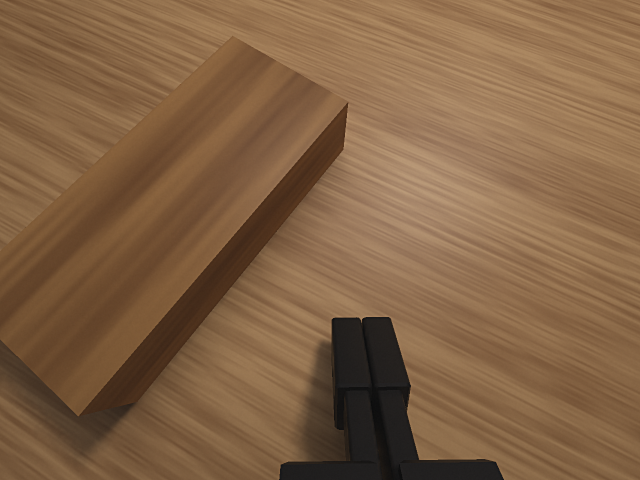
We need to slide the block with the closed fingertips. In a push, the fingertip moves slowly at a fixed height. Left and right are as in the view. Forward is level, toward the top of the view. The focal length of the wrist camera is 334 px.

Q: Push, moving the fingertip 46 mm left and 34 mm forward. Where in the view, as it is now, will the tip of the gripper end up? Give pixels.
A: (200, 218)

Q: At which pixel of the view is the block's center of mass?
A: (188, 207)

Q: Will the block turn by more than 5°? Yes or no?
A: No
